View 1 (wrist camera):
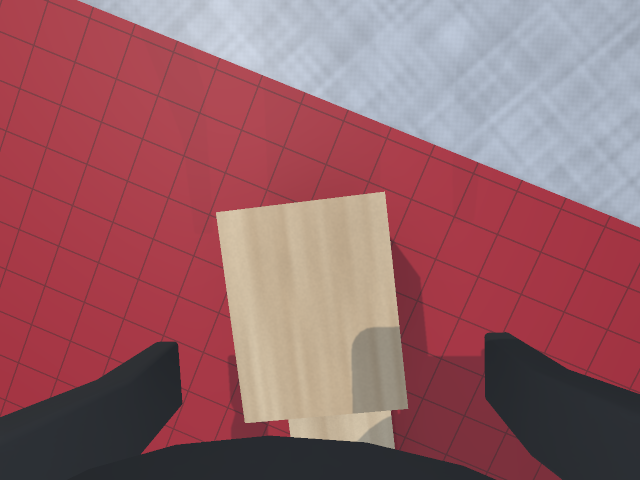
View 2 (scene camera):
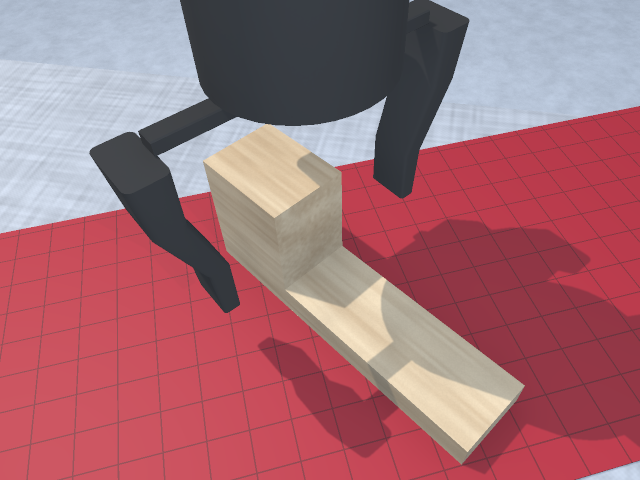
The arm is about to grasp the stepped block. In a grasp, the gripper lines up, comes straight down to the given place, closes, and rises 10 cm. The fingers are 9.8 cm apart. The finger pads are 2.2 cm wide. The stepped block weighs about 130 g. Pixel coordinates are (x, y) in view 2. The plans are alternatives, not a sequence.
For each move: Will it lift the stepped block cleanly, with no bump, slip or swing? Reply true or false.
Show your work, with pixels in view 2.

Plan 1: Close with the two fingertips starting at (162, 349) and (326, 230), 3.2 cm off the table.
Way in: a finger hits the stepped block at (321, 159).
Answer: false

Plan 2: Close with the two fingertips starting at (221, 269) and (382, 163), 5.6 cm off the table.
Way in: clear.
The fingers overlap it by 1.3 cm from their tips.
Width at the pads: 4.0 cm
Once gripped, the pads press on it head-on.
Weight: about 130 g
Center of mass: (313, 254), 0.3 cm horizontally from the middle of where it's gripped
The pads can hold that.
Answer: true

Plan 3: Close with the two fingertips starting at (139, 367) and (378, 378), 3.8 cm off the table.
Way in: clear.
Between the pads: nothing. They close 4.6 cm to the side of it.
Answer: false

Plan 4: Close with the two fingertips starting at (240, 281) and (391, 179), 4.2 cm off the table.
Way in: clear.
The fingers overlap it by 2.7 cm from their tips.
Width at the pads: 4.0 cm
Once gripped, the pads press on it head-on.
Weight: about 130 g
Center of mass: (313, 254), 0.2 cm horizontally from the middle of where it's gripped
The pads can hold that.
Answer: true

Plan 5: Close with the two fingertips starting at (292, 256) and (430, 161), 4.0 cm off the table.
Way in: a finger hits the stepped block at (262, 209).
Answer: false
